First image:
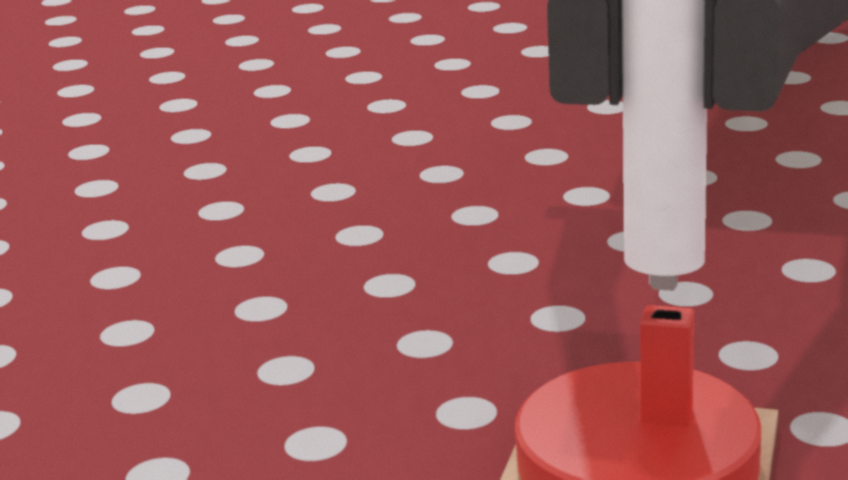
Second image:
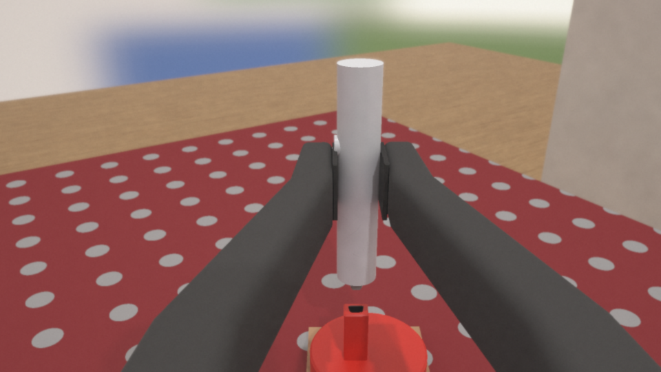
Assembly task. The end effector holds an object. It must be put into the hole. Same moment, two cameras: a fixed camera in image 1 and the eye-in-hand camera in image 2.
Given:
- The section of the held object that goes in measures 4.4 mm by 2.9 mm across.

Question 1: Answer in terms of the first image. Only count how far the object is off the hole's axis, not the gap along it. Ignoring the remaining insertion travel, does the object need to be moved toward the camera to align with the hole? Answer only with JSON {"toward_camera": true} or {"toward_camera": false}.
{"toward_camera": false}

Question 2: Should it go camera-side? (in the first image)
No.
